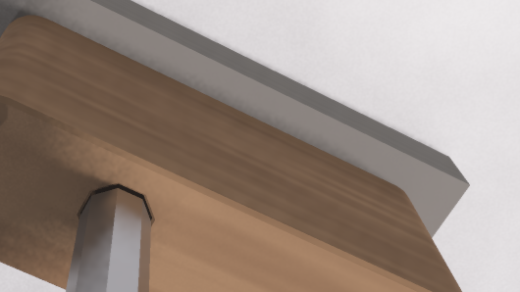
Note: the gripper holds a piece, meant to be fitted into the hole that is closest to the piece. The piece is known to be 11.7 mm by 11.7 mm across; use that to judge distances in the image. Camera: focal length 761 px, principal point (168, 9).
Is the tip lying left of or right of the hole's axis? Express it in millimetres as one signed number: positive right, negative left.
-0.1
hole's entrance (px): (116, 217)
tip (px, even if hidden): (115, 217)
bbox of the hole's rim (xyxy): [81, 186, 150, 246]
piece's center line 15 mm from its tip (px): (109, 270)
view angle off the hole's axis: 33 degrees
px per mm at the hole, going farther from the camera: 4.9

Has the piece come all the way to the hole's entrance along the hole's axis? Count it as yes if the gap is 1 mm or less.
yes
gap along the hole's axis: 0.2 mm
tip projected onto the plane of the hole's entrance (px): (115, 217)
